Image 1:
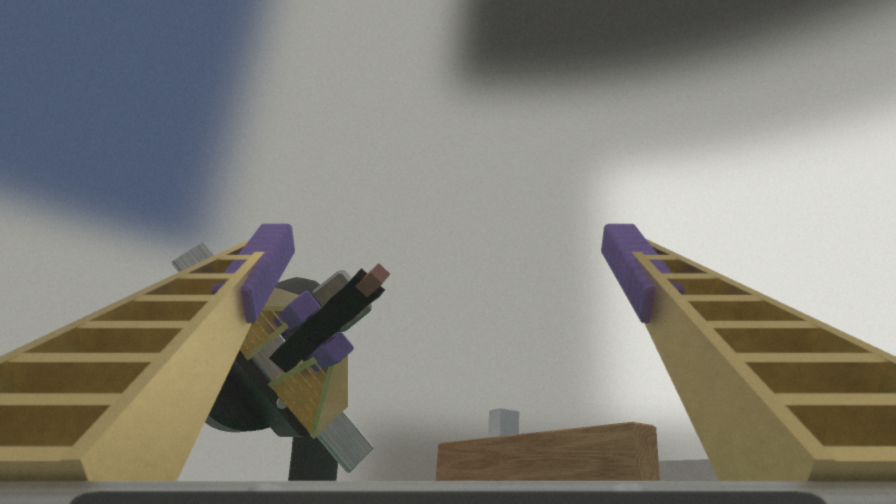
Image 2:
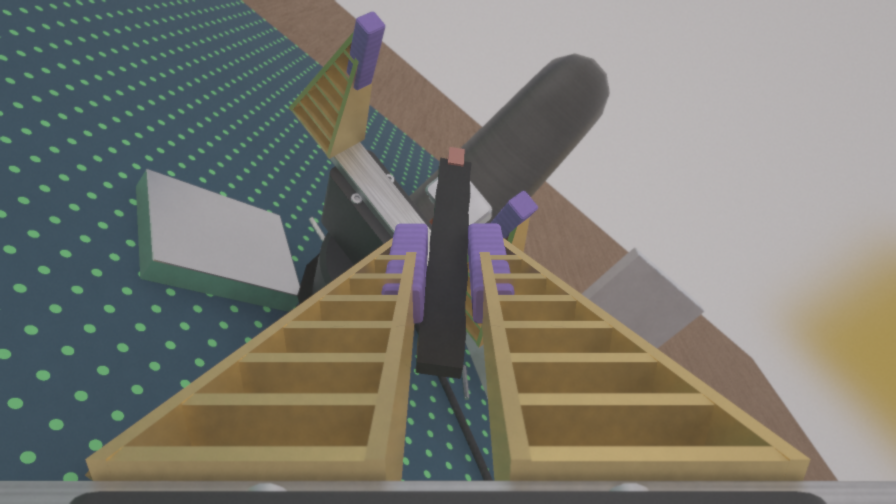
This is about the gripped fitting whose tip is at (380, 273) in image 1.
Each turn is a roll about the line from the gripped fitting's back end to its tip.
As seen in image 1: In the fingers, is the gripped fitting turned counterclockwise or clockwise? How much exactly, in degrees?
8° counterclockwise
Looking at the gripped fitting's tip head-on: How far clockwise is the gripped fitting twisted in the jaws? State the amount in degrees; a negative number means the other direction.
-8
